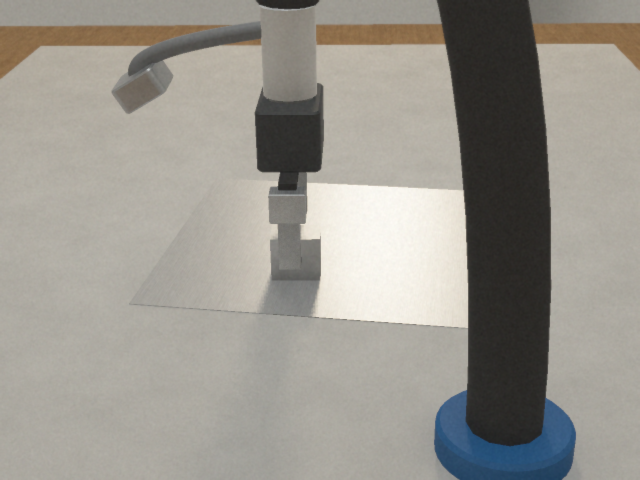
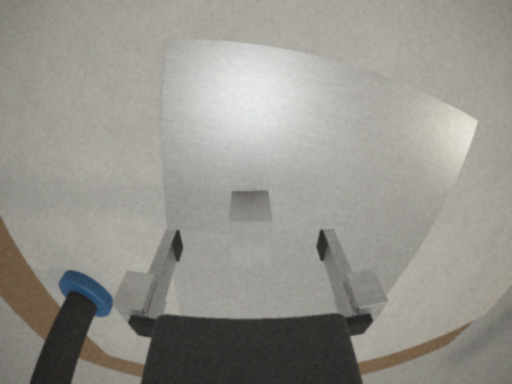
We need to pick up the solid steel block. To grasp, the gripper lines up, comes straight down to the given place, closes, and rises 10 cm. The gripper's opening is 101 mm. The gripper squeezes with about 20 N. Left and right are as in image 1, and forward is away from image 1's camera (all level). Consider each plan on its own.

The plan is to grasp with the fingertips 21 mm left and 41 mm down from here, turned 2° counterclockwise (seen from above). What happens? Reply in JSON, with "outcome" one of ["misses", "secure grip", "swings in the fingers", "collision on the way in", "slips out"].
{"outcome": "collision on the way in"}

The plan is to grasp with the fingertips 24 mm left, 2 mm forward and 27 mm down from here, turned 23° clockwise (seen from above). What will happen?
It slips out as the fingers close.

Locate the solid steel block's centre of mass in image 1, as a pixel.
(296, 252)

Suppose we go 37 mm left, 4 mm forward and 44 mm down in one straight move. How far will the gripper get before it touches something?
About 47 mm

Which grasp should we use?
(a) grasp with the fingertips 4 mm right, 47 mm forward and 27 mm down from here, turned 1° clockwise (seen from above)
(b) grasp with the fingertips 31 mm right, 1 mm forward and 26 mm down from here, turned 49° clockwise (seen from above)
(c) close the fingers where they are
(c)

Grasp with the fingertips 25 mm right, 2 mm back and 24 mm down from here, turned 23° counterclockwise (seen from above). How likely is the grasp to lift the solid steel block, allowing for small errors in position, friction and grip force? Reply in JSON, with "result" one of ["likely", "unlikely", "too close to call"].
{"result": "too close to call"}
